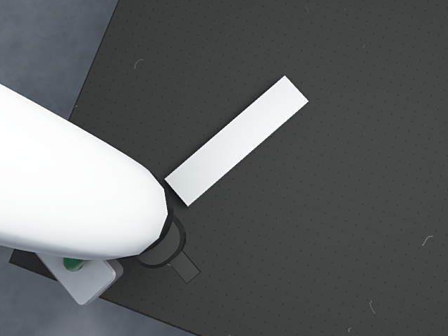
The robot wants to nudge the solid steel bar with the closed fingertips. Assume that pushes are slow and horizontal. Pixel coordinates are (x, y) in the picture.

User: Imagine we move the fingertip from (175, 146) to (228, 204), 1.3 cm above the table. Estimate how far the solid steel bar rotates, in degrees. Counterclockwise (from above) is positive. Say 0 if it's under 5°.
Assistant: 39
